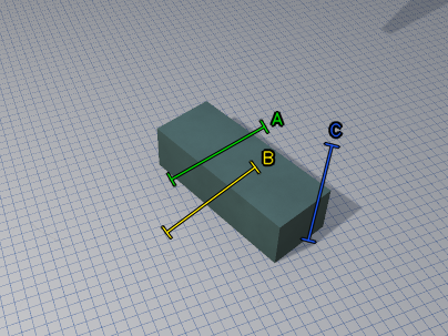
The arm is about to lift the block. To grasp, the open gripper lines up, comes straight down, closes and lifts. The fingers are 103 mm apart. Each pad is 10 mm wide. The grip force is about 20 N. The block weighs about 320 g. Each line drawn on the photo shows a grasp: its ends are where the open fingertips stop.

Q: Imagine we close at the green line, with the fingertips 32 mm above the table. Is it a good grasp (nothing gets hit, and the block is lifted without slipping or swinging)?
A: Yes
